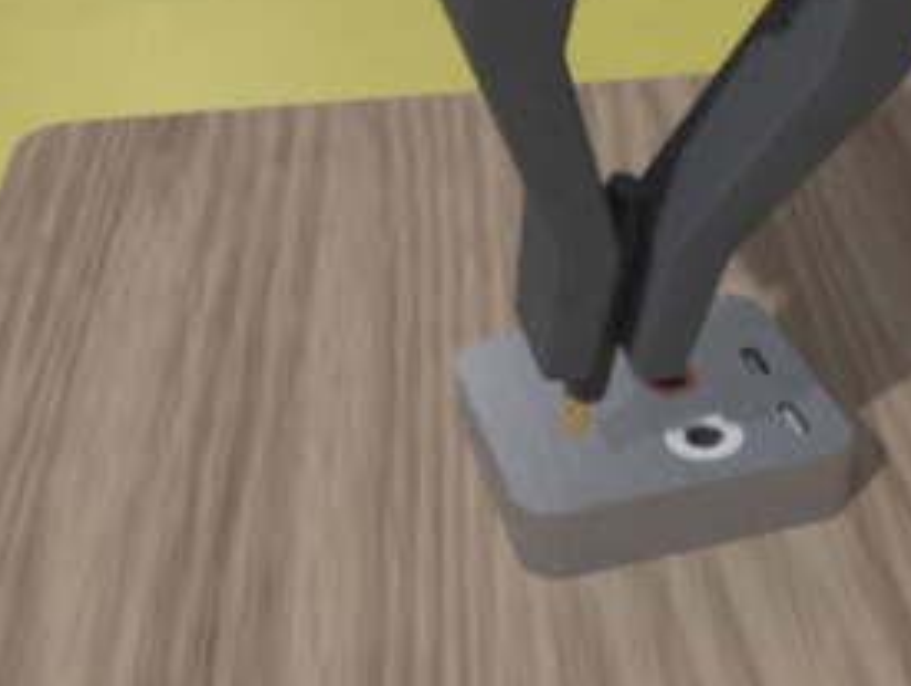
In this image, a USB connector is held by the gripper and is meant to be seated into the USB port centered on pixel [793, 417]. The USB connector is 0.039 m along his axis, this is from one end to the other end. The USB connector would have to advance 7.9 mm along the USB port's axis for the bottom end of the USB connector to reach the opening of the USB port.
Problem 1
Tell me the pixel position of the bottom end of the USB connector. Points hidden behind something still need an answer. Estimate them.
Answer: (571, 421)
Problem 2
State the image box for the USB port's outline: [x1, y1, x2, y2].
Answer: [776, 401, 810, 434]
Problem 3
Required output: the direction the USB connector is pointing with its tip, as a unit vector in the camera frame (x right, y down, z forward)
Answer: [-0.21, 0.73, 0.65]
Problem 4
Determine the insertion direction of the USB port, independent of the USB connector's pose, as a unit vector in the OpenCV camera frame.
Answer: [0.03, 0.77, 0.63]
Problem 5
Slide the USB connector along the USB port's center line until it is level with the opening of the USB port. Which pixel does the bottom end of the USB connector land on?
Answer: (574, 465)
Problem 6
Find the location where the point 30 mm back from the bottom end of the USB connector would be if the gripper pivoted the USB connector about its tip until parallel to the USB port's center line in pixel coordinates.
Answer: (559, 234)
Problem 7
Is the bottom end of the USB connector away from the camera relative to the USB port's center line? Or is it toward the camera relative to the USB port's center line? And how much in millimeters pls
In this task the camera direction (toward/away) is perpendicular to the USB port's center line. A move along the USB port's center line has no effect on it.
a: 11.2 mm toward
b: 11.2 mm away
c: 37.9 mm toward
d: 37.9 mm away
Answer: a
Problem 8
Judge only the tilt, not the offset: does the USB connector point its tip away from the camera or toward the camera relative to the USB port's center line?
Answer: Away
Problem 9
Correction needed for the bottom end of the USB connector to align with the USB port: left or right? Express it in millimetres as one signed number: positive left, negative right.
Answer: -32.5
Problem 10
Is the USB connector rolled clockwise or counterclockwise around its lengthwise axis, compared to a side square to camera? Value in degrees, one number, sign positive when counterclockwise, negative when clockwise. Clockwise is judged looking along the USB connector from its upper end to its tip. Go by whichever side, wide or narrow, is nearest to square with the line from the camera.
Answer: +24
